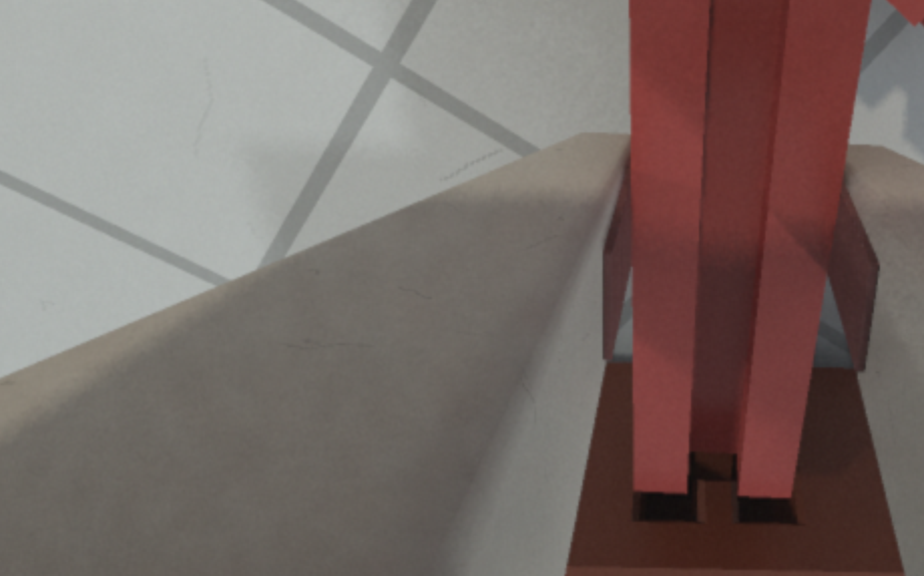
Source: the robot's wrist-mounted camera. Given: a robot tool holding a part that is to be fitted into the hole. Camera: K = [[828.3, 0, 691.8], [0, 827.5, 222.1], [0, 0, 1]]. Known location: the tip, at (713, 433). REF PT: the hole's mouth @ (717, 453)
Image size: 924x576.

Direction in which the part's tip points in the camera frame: [-0.03, 0.82, 0.57]
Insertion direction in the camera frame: [-0.03, 0.82, 0.57]
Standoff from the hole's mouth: 6.2 mm
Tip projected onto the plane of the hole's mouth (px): (711, 461)
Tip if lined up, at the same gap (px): (719, 426)
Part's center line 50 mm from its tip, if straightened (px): (734, 131)

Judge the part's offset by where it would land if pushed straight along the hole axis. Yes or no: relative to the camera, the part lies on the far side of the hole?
No

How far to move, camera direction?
1.5 mm away from the camera.

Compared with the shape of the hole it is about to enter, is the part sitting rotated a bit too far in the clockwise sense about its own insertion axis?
Yes
